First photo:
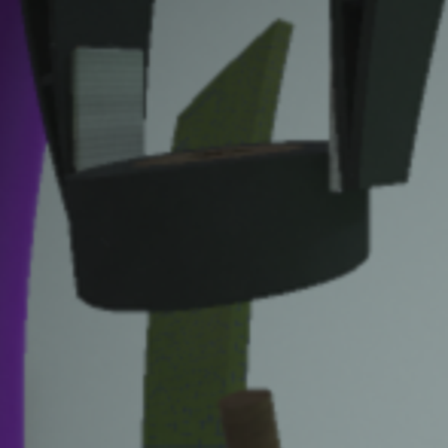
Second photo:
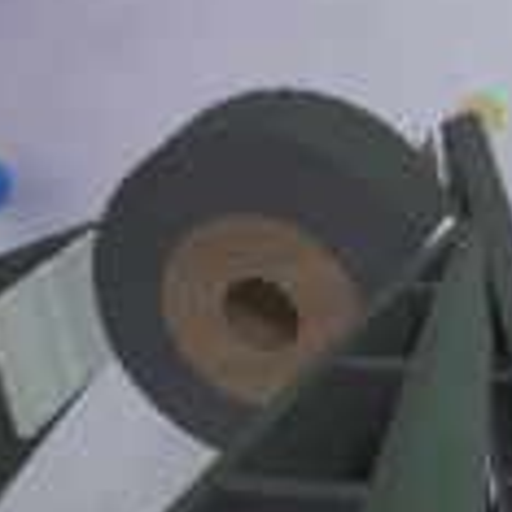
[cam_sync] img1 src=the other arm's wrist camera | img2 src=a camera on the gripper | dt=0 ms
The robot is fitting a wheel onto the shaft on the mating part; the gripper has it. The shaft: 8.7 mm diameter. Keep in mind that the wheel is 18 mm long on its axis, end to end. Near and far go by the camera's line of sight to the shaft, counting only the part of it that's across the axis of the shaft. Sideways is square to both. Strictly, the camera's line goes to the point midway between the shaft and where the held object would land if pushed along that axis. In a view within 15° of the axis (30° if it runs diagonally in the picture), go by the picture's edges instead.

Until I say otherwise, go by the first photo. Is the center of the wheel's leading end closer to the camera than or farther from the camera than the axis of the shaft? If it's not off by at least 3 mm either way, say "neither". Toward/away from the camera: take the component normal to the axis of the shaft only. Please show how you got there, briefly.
The first photo: leading end at (222, 267), shaft at (244, 397)
The second photo: leading end at (301, 253), shaft at (377, 230)
Let g be the gap along the axis, d the offset away from the first photo's camera, and s the offset to the right in the first photo
s ≈ -0.7 mm
In the first photo it looks 20.2 mm out along the axis: 0.96 g + 0.28 d = 20.2
In the second photo it looks -5.9 mm across the axis (right is positive): -0.99 d + 0.12 s = -5.9
Solving: g = 19.3 mm, d = 5.9 mm
Answer: Farther

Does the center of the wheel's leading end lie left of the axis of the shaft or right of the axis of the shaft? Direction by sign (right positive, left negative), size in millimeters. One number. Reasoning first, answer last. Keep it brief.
Leading end at (222, 267), shaft at (244, 397)
Gap along the axis ≈ 19.4 mm
Pushed straight on, it lands at (238, 388)
Its miss has a component of 4.3 px left
Scale that way ≈ 6.17 px/mm
Offset = 4.3 / 6.17 = 0.7 mm
Answer: -0.7

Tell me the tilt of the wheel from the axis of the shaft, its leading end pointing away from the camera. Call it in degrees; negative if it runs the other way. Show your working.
If it were straight, the wheel would be seen about 84° from end-on
It's seen about 78° from end-on
Its rear end leans 84 - 78 = 6° closer to the camera, so its leading end points farther from the camera
Answer: 6

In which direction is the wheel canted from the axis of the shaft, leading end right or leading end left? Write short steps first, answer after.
Leading end at (222, 267)
10 mm back along its center line: (219, 203)
If it were straight, that would be at (216, 203)
The difference has a component of 2.2 px right
At about 6.47 px/mm, that's 2.2 / 6.47 = 0.3 mm
Its rear end leans asin(0.3 / 10) = 2° that way, so its leading end points left
Answer: Left
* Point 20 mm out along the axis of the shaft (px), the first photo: (227, 267)
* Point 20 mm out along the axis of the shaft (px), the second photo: (331, 283)
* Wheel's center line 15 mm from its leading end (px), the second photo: (266, 305)
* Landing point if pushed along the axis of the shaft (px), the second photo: (348, 204)
